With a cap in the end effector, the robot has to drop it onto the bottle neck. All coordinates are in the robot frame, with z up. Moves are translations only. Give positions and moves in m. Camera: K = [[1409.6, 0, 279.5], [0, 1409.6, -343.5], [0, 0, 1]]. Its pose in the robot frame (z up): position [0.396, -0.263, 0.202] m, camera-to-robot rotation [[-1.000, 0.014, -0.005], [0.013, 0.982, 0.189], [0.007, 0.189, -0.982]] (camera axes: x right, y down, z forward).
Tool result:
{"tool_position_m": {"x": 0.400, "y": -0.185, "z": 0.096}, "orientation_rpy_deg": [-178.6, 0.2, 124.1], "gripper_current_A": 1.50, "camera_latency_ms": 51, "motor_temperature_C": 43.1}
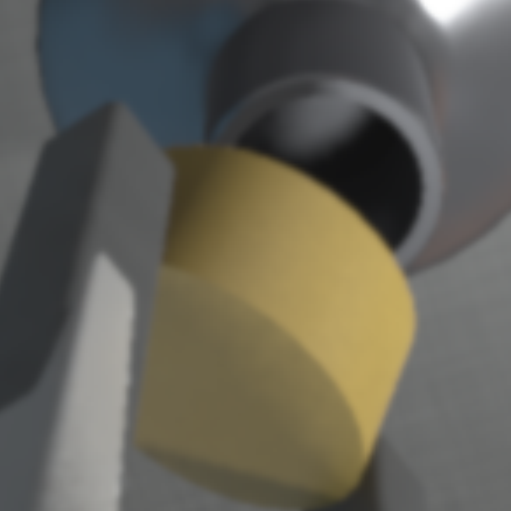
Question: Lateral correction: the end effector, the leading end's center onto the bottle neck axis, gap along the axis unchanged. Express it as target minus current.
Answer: {"x": -0.006, "y": 0.001, "z": 0.000}
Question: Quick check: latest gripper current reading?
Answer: 1.50 A
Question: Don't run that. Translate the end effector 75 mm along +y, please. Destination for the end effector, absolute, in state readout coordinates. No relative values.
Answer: {"x": 0.400, "y": -0.110, "z": 0.096}
